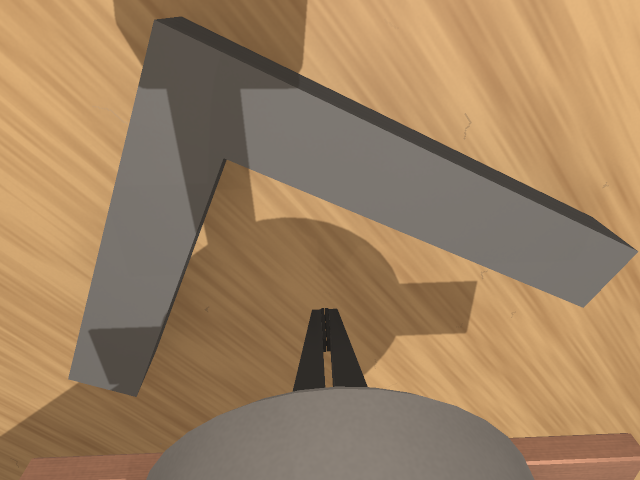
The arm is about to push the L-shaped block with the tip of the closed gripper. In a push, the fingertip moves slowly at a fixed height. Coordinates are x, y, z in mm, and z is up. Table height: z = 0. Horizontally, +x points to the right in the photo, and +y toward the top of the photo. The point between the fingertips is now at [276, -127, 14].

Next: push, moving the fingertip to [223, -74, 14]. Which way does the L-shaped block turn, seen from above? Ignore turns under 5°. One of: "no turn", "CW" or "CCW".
CW

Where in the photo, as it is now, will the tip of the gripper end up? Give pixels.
[132, 166]

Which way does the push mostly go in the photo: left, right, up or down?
left

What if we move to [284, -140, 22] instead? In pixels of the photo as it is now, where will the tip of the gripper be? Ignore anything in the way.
[350, 359]

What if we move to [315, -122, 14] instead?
[441, 301]

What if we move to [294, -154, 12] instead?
[371, 366]
